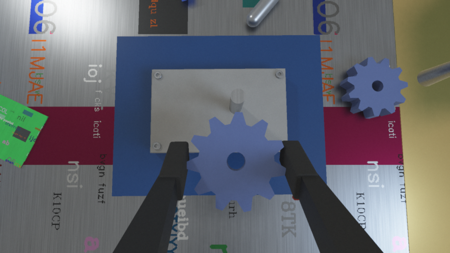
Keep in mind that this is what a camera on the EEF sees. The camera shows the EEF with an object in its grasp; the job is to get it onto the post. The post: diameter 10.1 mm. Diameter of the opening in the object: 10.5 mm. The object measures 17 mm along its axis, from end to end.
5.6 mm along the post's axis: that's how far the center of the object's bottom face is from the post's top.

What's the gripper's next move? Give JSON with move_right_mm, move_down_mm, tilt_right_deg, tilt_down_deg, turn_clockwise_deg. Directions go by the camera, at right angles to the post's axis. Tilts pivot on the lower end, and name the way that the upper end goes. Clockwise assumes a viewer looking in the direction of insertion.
{"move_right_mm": 1.8, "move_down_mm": -41.9, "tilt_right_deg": 2, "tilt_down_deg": -1, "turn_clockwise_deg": 0}
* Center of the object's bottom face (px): (235,160)
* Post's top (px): (238,96)
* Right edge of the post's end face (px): (245,96)
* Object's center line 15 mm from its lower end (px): (236,161)
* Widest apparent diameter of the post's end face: 15 px
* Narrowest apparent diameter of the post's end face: 15 px
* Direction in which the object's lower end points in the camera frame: [0.04, 0.09, 1.00]
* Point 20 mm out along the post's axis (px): (239,88)
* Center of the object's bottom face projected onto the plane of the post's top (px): (235,160)
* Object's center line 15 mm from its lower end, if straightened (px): (237,160)
